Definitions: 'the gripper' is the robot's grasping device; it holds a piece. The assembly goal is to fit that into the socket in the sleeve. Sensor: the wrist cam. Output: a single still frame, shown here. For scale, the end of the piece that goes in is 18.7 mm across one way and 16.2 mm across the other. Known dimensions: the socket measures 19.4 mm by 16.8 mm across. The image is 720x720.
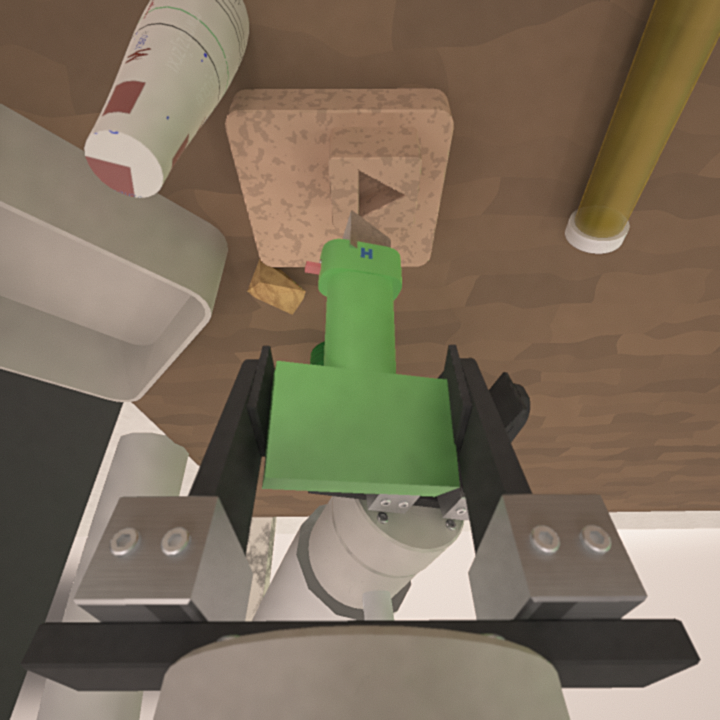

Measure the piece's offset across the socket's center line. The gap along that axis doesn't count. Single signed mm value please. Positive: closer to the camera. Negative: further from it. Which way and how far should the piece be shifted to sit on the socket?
1.6
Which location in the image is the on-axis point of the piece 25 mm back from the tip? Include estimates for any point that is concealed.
[360, 292]
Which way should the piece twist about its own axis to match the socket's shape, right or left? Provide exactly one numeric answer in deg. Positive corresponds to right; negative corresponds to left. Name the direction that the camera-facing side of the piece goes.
-15
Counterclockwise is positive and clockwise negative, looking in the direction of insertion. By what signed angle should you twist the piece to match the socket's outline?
+15°
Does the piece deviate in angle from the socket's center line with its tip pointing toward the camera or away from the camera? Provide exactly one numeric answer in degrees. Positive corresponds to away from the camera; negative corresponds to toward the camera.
-8
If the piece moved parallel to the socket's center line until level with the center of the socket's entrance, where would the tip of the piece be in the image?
[360, 200]
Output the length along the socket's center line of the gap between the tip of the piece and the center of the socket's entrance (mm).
17.7
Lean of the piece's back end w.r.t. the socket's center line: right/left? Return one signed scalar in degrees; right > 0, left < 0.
-1
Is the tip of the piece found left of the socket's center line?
Yes
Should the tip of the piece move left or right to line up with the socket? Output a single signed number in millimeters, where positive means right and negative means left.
5.1
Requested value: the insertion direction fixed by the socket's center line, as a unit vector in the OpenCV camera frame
[0.00, -0.83, 0.56]
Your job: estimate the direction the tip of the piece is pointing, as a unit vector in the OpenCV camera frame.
[0.00, -0.89, 0.45]
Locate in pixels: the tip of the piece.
[360, 232]
